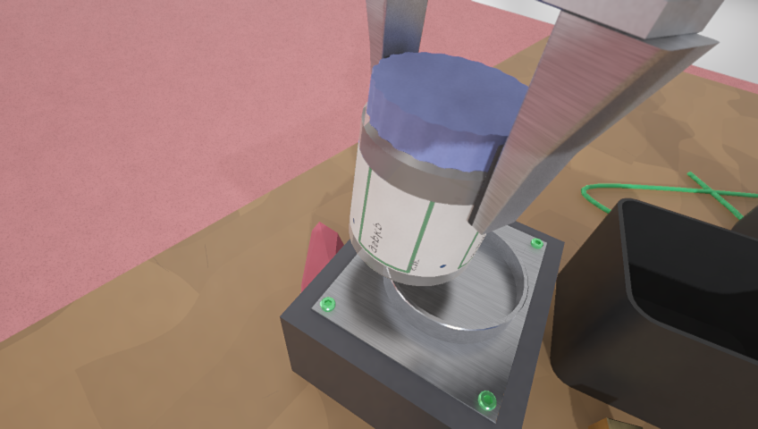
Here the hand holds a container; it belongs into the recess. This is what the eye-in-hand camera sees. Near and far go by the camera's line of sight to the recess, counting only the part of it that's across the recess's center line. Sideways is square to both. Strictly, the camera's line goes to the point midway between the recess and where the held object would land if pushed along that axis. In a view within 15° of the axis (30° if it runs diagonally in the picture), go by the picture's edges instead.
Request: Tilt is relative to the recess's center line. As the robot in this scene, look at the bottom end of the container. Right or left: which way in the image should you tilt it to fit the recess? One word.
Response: right
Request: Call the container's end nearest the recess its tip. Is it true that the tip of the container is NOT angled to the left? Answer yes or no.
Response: no
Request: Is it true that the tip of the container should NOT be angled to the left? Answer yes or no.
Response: yes
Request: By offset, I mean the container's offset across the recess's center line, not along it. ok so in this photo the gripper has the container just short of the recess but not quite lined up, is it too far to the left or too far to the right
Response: too far to the left
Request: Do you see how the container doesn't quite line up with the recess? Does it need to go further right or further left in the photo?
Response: It needs to go further right.
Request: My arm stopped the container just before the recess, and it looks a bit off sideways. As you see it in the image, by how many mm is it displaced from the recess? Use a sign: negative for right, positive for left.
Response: +24 mm
